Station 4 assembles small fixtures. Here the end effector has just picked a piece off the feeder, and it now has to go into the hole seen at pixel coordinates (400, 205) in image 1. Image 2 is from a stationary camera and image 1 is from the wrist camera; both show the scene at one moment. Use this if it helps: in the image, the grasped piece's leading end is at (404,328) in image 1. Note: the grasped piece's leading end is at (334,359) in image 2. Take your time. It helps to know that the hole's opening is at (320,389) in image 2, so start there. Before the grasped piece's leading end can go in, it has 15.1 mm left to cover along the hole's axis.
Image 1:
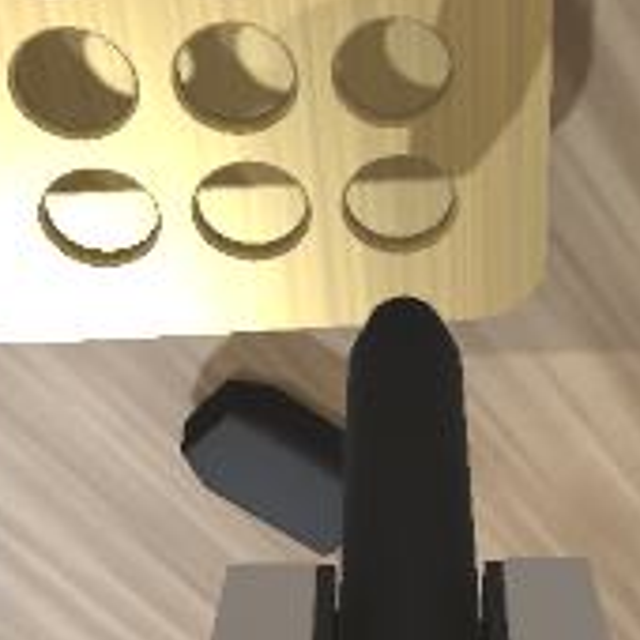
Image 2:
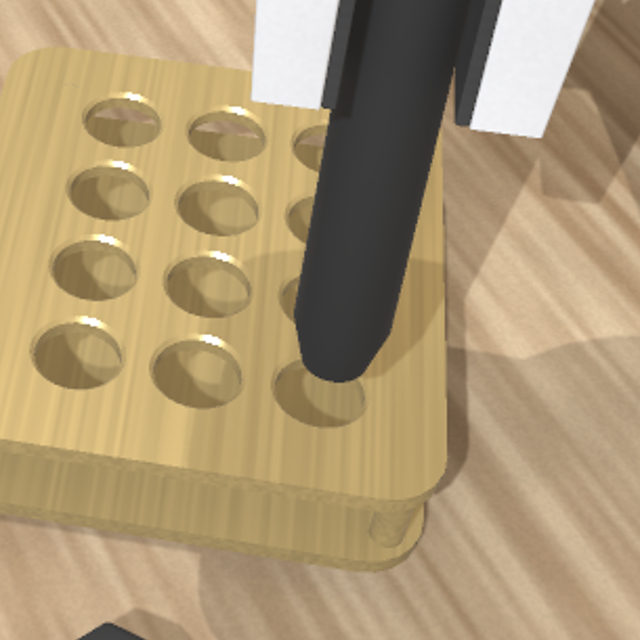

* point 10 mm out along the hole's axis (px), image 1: (403,252)
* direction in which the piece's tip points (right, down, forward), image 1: [-0.08, -0.56, 0.82]
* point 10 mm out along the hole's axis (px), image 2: (332,344)
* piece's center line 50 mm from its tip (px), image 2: (398,52)
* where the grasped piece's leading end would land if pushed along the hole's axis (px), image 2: (315,427)
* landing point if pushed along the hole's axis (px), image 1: (399,254)
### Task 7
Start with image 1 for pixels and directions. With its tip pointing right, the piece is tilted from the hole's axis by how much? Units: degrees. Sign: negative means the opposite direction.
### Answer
1
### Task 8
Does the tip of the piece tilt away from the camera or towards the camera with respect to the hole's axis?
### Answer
away
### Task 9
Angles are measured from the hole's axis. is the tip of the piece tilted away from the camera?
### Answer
yes
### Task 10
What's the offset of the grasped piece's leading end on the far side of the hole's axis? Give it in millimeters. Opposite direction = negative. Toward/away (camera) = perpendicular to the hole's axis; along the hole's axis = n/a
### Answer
7.2
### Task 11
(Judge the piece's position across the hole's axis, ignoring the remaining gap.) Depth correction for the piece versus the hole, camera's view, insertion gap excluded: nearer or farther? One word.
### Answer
nearer
